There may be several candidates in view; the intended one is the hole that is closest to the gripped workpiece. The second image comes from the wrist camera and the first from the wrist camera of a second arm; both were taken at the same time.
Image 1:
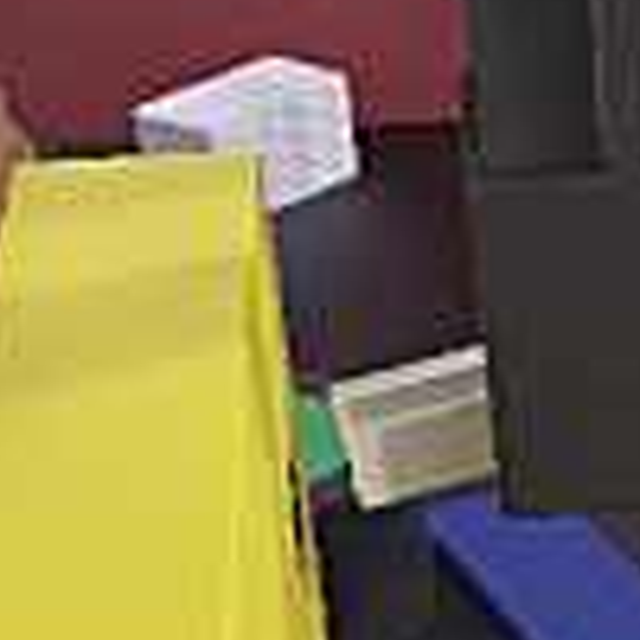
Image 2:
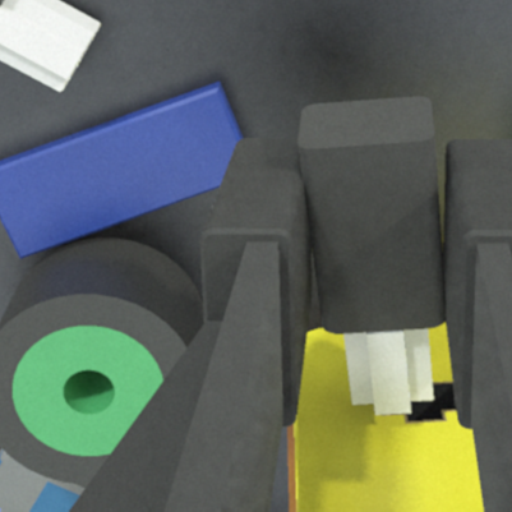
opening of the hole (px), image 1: [297, 520]
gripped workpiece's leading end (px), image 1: [346, 453]
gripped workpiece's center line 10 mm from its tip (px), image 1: [454, 423]
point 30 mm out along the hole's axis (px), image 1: [632, 494]
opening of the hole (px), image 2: [420, 397]
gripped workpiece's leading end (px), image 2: [392, 386]
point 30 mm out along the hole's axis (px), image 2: [423, 215]
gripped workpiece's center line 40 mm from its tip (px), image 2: [369, 151]
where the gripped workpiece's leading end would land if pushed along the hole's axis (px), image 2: [392, 415]
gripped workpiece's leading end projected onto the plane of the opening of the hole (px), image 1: [292, 457]
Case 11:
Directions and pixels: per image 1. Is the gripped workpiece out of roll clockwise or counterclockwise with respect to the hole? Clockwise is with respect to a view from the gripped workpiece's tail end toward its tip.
clockwise
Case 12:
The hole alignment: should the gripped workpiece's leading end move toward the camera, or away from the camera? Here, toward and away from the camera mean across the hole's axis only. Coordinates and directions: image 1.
toward
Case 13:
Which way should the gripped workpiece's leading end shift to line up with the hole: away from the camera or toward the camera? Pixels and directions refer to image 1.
toward
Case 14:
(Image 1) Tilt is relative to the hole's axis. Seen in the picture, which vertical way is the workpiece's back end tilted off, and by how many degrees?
Up, 10.9°
